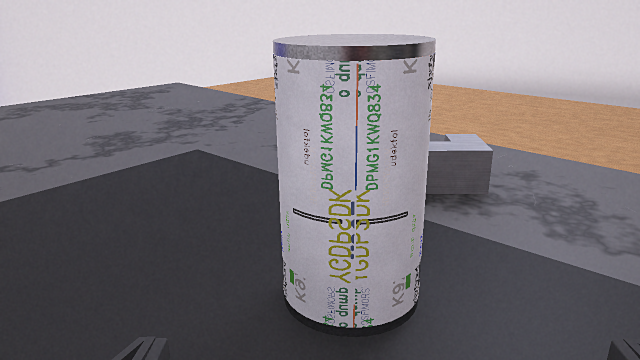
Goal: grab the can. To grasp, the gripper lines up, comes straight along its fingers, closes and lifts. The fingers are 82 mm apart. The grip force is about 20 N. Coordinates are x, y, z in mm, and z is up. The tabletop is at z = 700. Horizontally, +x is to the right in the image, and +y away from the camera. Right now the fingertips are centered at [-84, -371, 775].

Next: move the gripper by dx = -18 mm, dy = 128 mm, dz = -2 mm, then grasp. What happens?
A finger hits the can on the way in.
